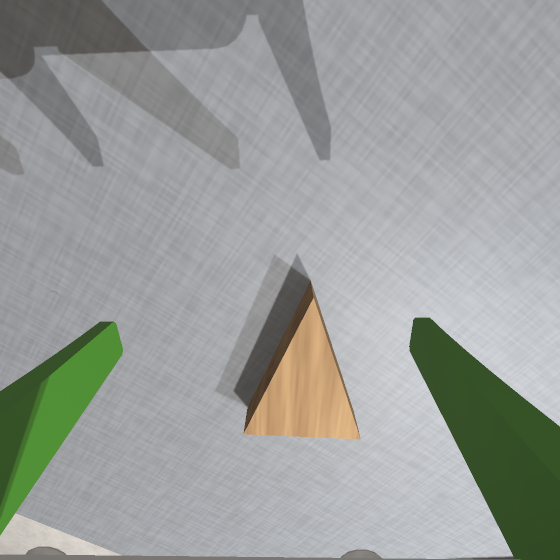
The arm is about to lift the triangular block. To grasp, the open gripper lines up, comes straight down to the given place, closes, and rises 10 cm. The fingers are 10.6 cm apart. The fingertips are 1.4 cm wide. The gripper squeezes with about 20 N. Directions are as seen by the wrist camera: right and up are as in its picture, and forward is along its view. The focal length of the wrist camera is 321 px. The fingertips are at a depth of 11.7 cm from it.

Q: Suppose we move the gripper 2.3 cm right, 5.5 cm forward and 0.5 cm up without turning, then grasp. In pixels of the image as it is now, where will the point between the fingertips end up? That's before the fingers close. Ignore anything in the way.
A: [312, 307]

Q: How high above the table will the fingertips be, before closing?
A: 2.6 cm

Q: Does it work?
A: No

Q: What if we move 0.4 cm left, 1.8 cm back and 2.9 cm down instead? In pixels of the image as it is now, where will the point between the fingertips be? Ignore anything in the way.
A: [248, 440]

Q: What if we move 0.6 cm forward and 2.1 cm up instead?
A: [264, 277]

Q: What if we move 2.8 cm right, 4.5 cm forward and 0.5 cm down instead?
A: [323, 329]

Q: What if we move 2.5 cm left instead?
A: [195, 334]

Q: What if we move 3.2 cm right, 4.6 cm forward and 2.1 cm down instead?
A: [330, 360]

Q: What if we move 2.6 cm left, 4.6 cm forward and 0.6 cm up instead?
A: [216, 307]

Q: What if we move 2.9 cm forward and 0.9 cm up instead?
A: [266, 304]

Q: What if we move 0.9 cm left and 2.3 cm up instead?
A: [238, 270]
